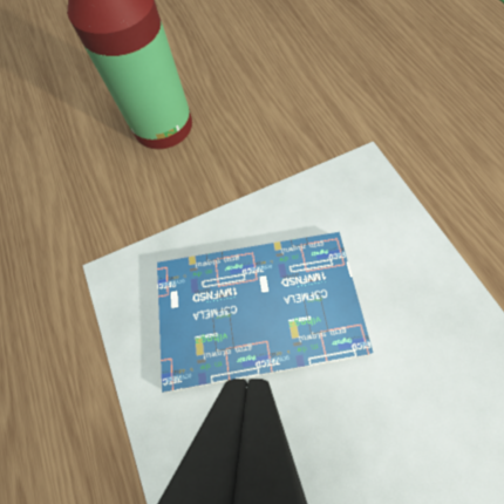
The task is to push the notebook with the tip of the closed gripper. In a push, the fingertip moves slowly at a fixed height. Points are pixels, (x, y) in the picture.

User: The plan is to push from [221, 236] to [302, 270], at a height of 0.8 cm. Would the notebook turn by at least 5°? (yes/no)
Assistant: yes
